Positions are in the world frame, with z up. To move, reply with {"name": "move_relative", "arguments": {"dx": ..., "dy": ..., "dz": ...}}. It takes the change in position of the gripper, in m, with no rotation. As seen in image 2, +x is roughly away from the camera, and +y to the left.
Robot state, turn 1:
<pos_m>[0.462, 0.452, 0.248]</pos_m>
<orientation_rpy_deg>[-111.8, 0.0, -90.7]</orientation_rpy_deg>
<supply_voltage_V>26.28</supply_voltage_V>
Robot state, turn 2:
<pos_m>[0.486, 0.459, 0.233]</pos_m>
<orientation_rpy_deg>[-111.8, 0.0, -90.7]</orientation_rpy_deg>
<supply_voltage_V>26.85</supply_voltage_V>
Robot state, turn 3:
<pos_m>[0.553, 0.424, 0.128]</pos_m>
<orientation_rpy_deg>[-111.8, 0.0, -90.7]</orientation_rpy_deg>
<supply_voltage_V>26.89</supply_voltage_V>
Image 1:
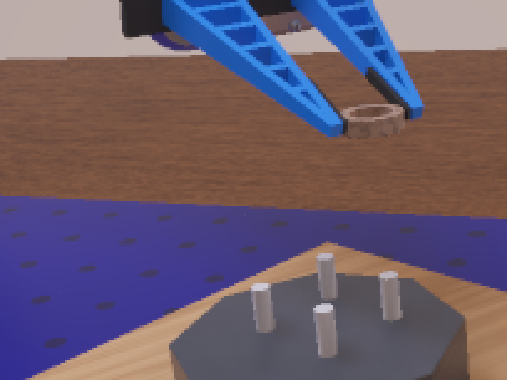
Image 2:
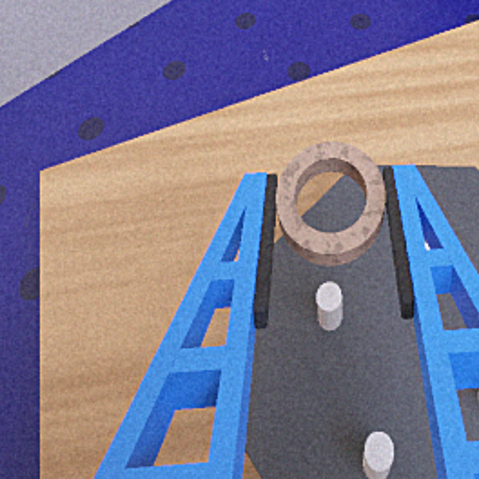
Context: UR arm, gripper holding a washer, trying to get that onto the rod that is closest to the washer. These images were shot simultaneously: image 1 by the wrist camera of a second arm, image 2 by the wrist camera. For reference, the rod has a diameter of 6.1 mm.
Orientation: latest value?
[-111.8, 0.0, -90.7]
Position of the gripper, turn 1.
[0.462, 0.452, 0.248]
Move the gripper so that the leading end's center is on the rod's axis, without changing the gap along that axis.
{"name": "move_relative", "arguments": {"dx": 0.000, "dy": 0.001, "dz": 0.000}}
